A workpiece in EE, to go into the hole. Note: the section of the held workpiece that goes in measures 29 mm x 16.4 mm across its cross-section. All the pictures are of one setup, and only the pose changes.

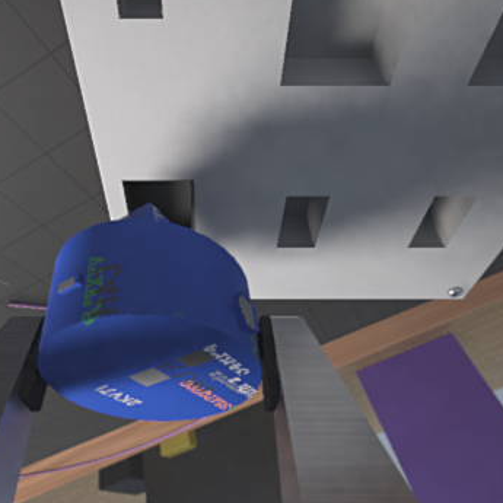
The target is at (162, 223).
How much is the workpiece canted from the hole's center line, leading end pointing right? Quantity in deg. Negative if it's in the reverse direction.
-4
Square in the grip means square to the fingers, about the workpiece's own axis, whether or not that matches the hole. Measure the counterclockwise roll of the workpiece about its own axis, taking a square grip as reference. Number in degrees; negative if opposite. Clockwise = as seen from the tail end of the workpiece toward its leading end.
32
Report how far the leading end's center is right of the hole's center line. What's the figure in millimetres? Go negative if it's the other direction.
-0.5
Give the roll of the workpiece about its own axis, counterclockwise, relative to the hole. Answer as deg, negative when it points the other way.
32
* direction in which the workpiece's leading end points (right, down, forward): [-0.08, -0.72, 0.69]

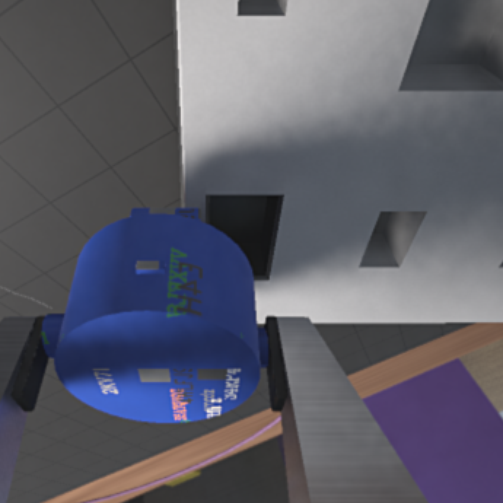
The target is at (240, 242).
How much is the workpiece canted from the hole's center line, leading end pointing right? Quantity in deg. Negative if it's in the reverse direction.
1
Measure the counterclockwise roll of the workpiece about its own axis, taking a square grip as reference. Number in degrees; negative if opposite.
0
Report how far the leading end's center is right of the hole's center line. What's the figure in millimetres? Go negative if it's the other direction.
-18.8
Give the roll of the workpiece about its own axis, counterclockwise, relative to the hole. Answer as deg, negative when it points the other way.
0
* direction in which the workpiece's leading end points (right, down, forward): [0.00, -0.72, 0.69]

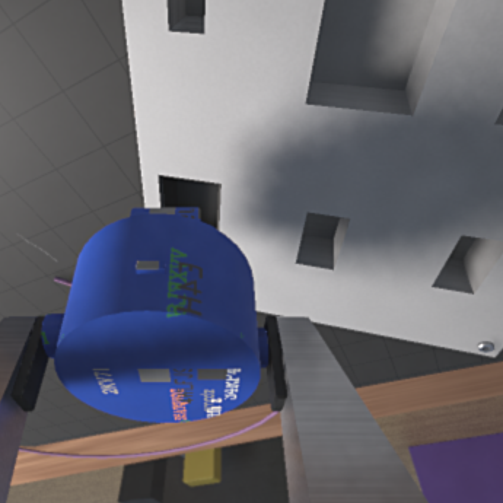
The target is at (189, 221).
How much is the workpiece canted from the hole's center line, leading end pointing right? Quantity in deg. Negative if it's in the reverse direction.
-14
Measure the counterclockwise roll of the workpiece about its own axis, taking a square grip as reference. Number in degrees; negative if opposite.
0
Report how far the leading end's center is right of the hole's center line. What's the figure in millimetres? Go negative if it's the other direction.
-2.4
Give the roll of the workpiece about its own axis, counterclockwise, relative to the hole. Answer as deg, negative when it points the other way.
0
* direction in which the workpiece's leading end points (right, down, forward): [0.00, -0.72, 0.69]

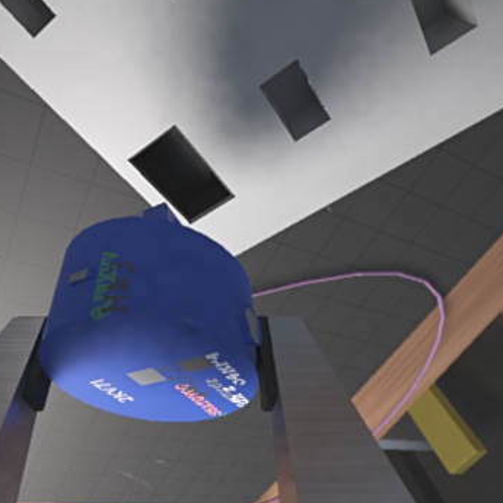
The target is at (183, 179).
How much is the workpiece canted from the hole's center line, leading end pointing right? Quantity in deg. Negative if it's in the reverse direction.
1
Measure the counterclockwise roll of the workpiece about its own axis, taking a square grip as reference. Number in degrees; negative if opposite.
26
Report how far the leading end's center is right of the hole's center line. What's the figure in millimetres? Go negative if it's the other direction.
-4.2
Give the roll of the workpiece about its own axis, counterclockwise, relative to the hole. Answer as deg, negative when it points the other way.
-10
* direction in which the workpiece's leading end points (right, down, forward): [0.00, -0.72, 0.69]

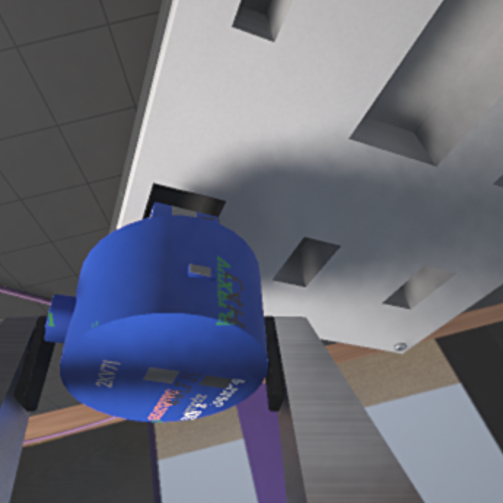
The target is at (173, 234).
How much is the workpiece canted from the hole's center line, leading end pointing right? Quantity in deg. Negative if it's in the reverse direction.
0
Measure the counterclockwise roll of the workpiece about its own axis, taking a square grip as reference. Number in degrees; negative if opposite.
-18
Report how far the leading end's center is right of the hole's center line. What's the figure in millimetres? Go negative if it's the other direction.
-0.2
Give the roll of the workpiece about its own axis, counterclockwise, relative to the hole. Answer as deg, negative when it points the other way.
0
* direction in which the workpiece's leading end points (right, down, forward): [0.00, -0.73, 0.69]

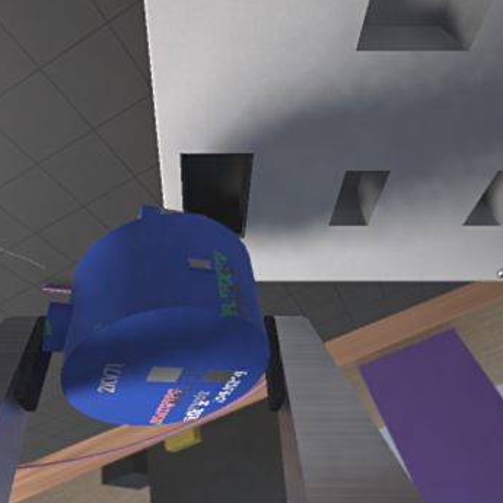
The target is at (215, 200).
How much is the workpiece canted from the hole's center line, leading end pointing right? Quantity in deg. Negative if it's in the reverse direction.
-6
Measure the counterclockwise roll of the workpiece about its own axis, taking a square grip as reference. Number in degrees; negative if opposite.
-19
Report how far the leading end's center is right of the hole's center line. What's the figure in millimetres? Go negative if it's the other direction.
-14.6
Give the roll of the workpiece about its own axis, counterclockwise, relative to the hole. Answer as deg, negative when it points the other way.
-19
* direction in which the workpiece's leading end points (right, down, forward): [-0.11, -0.71, 0.70]

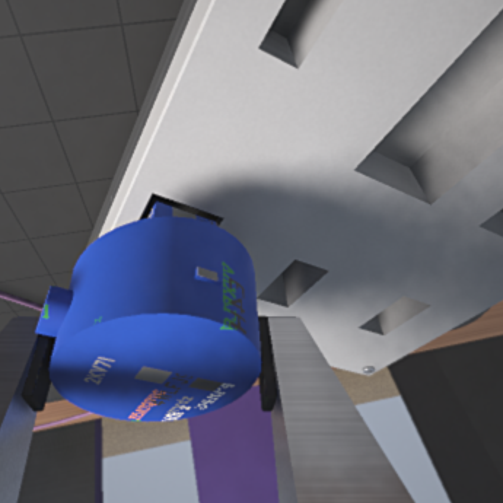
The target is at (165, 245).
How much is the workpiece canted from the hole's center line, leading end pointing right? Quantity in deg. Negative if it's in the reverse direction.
0
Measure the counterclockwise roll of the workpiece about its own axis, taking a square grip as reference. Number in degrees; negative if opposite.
-26
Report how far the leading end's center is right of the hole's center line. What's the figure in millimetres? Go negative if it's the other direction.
0.2
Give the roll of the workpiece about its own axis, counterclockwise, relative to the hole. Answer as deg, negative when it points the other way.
0
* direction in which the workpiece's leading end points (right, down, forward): [0.00, -0.72, 0.69]

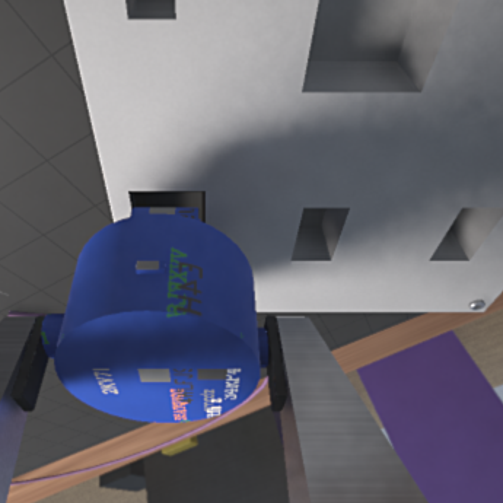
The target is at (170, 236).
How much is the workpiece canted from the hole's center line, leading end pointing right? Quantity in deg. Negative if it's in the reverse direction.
0
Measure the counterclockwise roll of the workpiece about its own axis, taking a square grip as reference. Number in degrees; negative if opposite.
0
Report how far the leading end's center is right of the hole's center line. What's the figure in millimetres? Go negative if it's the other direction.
0.0
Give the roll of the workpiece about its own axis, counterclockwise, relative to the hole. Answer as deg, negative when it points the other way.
0
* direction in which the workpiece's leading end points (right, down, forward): [0.00, -0.72, 0.69]
